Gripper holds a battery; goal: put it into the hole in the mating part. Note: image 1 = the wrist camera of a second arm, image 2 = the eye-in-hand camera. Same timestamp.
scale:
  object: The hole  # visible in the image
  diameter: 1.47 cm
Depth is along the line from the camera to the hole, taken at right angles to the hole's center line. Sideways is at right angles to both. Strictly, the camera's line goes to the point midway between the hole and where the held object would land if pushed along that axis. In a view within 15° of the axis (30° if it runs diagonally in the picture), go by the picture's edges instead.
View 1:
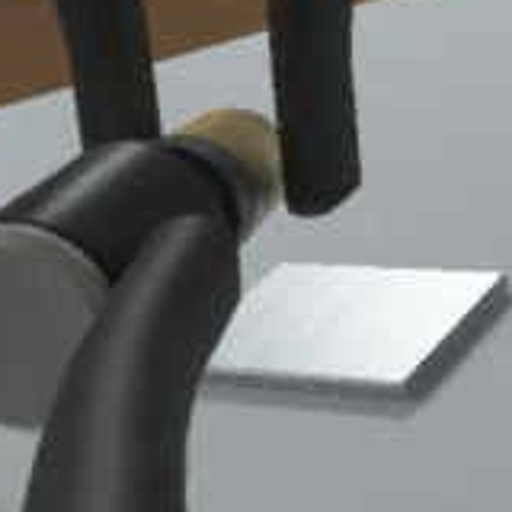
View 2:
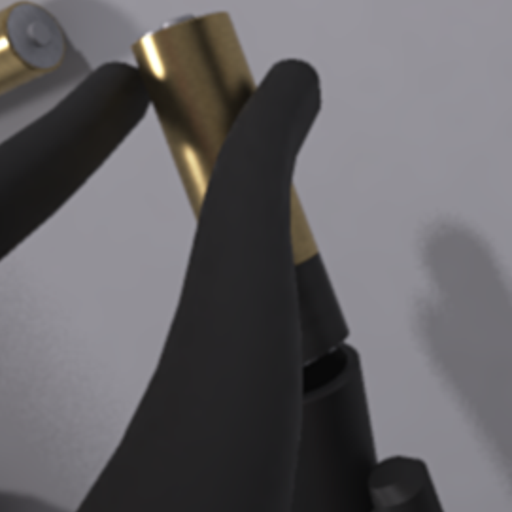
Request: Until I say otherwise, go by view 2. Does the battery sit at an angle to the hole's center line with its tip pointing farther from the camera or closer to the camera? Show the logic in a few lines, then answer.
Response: If it were straight, the battery would be seen about 63° from end-on
It's seen about 79° from end-on
Its back end leans 79 - 63 = 16° farther from the camera, so its tip points closer to the camera
Answer: Closer

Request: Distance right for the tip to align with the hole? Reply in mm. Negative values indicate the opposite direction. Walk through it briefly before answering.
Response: Tip at (303, 355), hole at (296, 369)
Gap along the axis ≈ 2.3 mm
Pushed straight in, it lands at (306, 370)
Its miss has a component of 9.5 px right
Scale that way ≈ 7.26 px/mm
Offset = 9.5 / 7.26 = 1.3 mm
Answer: -1.3

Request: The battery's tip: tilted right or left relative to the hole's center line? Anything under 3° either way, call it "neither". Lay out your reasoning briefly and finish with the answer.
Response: Tip at (303, 355)
50 mm back along its center line: (179, 27)
If it were straight, that would be at (241, 15)
The difference has a component of 65.2 px left
At about 7.53 px/mm, that's 65.2 / 7.53 = 8.7 mm
Its back end leans asin(8.7 / 50) = 10° that way, so its tip points right
Answer: Right
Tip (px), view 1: (164, 220)
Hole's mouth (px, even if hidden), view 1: (139, 232)
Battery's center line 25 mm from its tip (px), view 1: (203, 189)
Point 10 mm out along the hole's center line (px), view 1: (182, 197)
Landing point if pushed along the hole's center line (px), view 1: (154, 228)
